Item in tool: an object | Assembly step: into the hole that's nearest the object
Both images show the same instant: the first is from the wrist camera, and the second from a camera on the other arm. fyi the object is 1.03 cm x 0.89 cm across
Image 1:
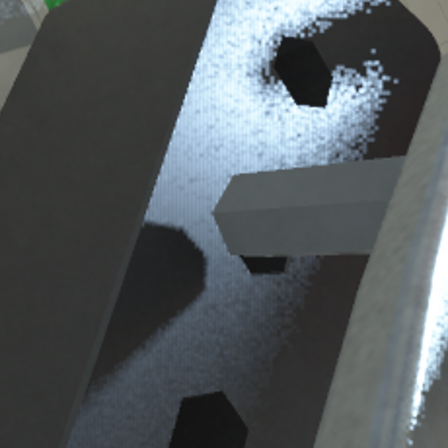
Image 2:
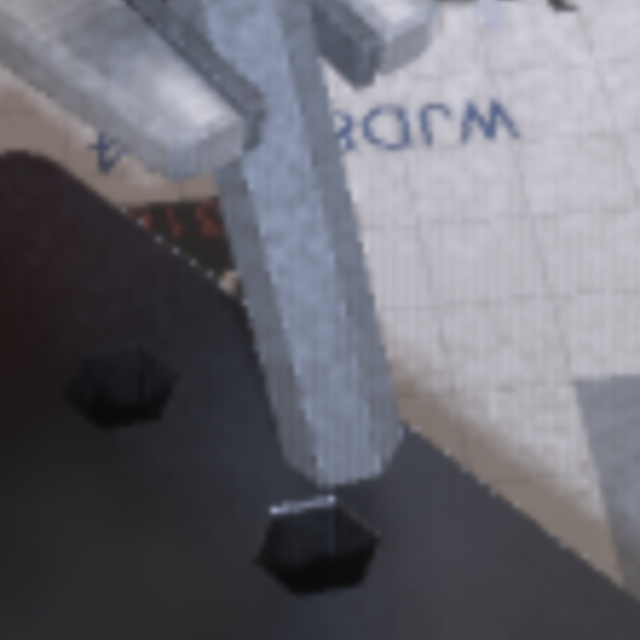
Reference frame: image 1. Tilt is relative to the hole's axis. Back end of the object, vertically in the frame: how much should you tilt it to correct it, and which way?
10.7°, up
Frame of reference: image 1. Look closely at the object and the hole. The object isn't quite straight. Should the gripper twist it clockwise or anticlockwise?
anticlockwise
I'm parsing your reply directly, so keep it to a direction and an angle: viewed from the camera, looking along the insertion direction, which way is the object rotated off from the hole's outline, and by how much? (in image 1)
clockwise 4.6°
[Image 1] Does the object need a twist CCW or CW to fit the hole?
It needs a 4.6° twist CCW.
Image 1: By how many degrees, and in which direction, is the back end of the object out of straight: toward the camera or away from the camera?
10.0°, toward the camera
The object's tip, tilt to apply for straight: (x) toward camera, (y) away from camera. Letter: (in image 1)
x
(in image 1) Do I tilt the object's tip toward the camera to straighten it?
Yes.
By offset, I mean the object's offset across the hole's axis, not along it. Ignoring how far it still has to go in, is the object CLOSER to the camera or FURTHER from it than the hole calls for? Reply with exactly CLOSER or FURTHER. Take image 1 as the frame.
CLOSER
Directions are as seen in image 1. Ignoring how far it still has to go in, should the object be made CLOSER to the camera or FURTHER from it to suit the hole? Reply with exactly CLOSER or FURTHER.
FURTHER
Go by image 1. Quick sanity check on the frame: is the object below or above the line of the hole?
Above
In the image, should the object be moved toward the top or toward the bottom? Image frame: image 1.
Bottom
